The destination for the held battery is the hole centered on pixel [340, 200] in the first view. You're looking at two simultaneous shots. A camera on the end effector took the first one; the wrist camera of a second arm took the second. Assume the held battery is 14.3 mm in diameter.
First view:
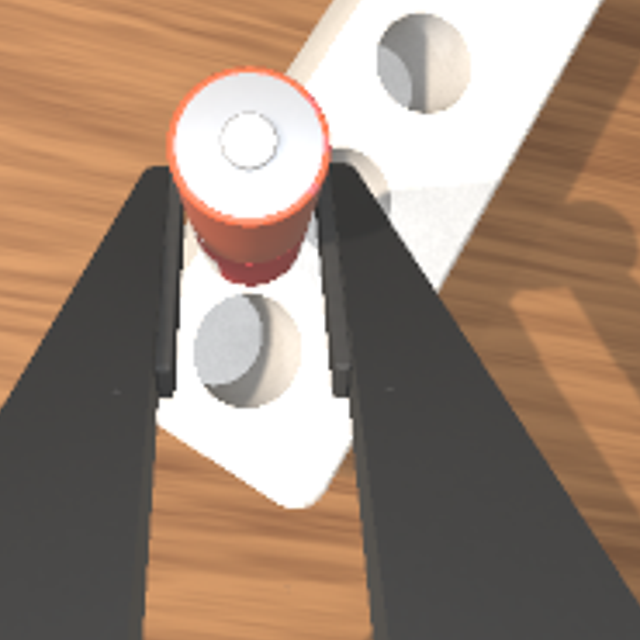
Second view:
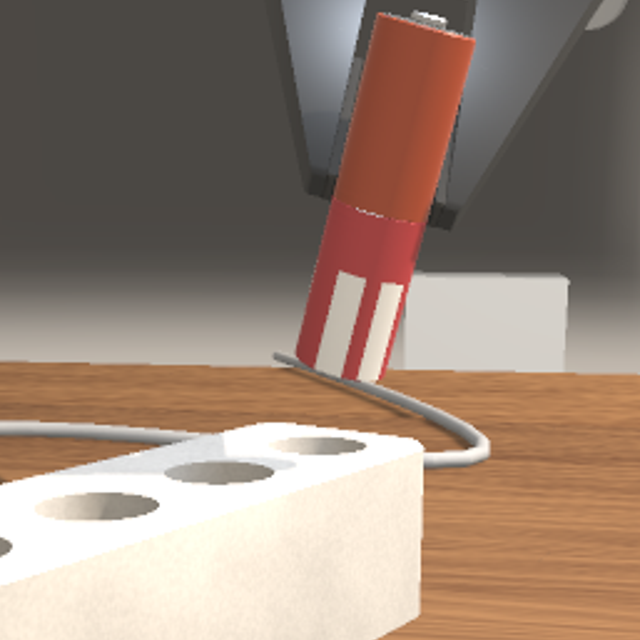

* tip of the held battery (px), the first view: [250, 233]
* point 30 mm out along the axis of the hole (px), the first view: [416, 189]
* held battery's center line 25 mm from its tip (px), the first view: [249, 198]
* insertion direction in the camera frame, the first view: [-0.21, 0.16, 0.96]
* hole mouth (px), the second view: [219, 472]
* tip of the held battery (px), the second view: [339, 366]
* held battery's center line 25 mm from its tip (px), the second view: [381, 204]
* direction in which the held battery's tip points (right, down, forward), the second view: [-0.25, 0.89, 0.39]
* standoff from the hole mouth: 16 mm
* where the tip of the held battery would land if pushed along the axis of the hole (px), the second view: [338, 466]
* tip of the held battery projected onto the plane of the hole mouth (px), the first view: [226, 234]
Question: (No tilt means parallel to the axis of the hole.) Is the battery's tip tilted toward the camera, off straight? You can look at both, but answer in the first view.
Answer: No.
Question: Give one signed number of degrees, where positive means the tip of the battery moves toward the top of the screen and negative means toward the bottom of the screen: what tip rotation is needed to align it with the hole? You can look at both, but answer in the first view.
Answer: 10
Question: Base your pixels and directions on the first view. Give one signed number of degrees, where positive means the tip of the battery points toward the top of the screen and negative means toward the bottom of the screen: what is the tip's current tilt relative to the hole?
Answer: -10
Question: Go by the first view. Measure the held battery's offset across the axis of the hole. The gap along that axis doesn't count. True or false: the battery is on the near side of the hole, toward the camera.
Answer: True
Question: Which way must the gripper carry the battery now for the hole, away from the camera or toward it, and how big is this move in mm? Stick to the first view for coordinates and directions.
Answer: Away from the camera, 19 mm.
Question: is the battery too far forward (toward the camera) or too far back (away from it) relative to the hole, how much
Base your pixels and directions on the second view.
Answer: too far back, 5 mm
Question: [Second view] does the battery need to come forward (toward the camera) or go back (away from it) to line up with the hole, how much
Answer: forward, 5 mm
